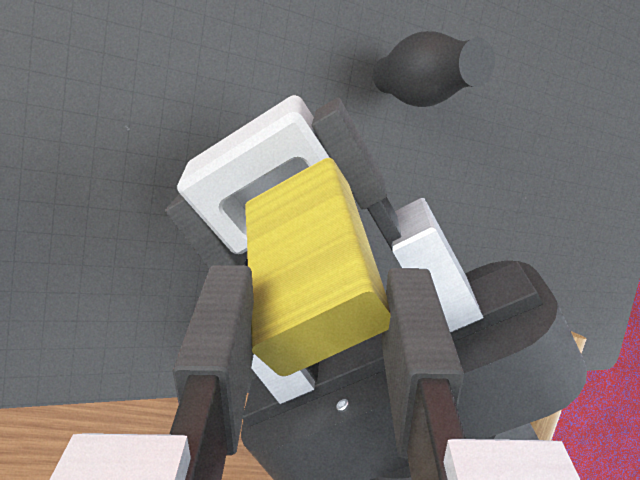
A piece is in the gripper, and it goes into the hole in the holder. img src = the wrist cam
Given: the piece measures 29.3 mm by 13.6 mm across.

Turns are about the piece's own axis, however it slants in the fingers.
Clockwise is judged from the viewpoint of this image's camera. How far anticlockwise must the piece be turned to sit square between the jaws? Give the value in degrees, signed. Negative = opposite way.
-30
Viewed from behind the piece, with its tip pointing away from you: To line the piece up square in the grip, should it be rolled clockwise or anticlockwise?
clockwise
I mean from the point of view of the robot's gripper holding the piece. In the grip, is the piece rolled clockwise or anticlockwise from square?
anticlockwise
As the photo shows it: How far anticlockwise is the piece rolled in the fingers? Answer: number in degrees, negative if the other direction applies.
30
